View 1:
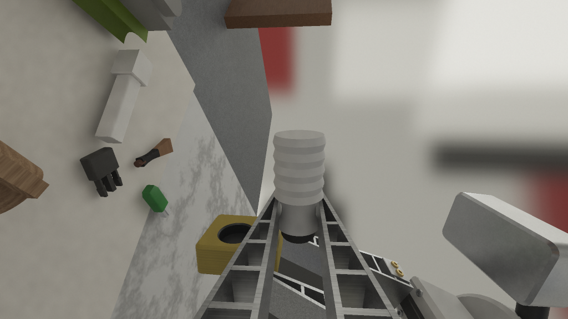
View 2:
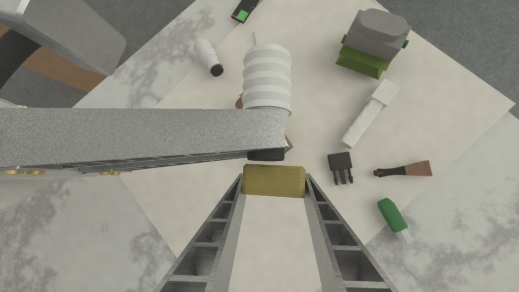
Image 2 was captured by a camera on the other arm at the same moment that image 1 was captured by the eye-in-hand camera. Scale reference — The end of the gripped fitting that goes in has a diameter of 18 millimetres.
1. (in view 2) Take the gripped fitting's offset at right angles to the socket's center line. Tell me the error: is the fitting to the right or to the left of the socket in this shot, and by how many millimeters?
To the left, 4 millimeters
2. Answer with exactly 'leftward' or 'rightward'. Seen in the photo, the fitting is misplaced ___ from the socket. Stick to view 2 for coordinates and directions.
leftward
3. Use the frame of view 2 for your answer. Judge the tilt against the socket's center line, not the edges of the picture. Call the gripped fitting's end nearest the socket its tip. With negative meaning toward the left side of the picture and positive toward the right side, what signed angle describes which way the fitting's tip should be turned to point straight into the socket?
-2°
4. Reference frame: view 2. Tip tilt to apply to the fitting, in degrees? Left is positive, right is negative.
+2°
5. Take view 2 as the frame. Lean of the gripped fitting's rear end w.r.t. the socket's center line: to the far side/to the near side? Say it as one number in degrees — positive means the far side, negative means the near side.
+1
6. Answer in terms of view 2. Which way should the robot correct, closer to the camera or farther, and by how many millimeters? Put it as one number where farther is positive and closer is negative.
+33 mm
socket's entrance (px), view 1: [236, 232]
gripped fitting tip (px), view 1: [298, 233]
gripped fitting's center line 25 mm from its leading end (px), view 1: [298, 190]
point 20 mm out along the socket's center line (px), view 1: [234, 198]
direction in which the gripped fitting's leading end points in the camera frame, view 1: [0.00, 0.96, 0.29]
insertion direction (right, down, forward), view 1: [-0.02, 0.97, 0.26]
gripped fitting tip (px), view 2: [265, 160]
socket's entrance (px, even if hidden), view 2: [272, 165]
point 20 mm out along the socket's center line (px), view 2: [273, 134]
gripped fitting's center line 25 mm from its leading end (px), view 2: [266, 109]
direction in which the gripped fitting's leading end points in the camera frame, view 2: [-0.02, 0.99, -0.14]
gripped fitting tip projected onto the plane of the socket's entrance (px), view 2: [265, 164]
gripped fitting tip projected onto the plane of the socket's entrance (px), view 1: [297, 236]
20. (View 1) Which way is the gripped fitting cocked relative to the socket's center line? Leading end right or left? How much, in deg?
1° right
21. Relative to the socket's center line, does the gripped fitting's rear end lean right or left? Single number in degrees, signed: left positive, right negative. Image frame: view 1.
+1
